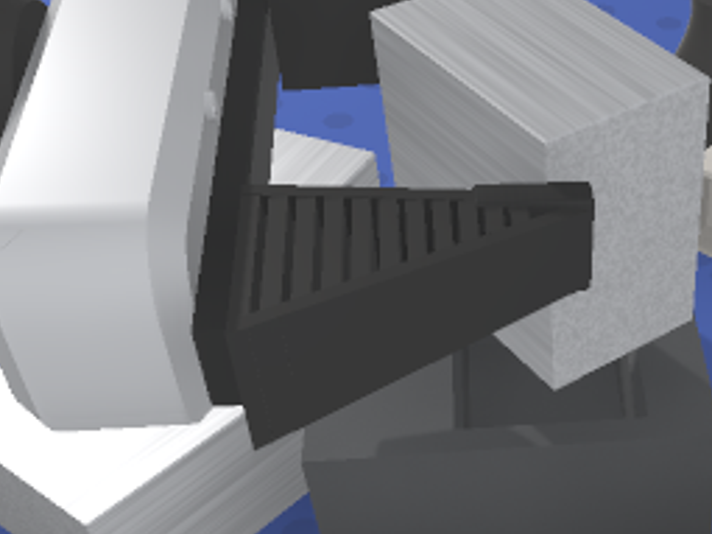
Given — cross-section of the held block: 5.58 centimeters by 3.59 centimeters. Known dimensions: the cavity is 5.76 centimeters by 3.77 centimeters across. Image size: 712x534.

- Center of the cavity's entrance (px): (542, 329)
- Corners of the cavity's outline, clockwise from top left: (458, 257), (611, 250), (638, 411), (463, 422)
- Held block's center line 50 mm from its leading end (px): (536, 72)
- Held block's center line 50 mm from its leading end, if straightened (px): (536, 72)
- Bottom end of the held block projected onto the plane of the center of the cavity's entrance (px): (547, 350)
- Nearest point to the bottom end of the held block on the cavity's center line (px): (539, 265)
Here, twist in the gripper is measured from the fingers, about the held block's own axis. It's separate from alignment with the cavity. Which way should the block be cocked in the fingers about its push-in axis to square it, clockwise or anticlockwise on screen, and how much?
clockwise, 30°
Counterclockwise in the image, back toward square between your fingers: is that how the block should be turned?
No
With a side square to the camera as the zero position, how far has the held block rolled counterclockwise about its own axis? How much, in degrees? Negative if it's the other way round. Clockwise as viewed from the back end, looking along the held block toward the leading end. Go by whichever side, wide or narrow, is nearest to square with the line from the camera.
+34
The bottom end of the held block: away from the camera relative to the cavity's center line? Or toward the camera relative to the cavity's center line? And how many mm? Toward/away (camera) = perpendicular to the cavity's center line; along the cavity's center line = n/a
Toward, 7.5 mm
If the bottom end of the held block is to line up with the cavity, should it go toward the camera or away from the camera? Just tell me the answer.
Away
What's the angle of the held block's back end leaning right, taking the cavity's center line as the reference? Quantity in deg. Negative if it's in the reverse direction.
0
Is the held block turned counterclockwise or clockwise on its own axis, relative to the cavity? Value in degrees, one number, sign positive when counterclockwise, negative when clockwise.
+32
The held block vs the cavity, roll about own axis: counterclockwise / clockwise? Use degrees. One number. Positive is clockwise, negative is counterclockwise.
-32
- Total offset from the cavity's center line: 7.5 mm
